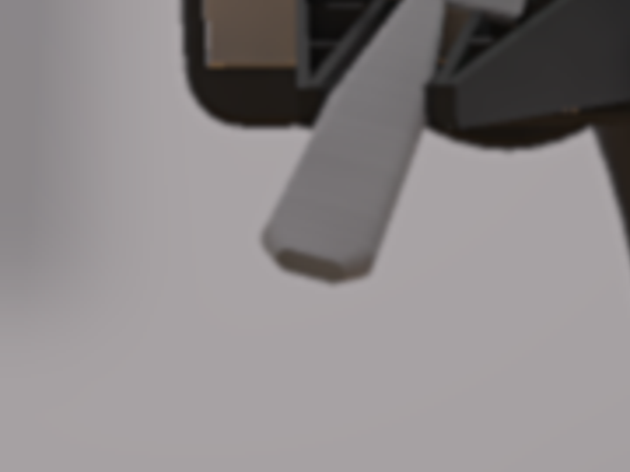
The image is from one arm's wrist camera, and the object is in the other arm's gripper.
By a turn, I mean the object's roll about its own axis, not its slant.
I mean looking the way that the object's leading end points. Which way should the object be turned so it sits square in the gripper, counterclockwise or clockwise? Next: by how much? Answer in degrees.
clockwise, 15.7°
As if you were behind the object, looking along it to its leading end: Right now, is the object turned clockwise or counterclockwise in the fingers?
counterclockwise
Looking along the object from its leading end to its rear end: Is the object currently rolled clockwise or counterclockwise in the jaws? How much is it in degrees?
clockwise, 15.7°
